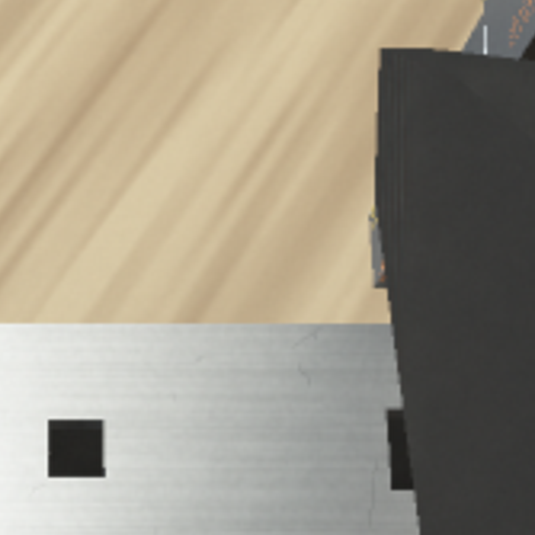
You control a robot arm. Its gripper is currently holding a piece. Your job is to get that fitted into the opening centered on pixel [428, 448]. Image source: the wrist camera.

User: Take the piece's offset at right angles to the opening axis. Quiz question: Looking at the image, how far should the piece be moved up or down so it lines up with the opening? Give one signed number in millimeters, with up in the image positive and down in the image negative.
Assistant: -20.0 mm
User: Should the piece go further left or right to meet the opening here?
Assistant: right
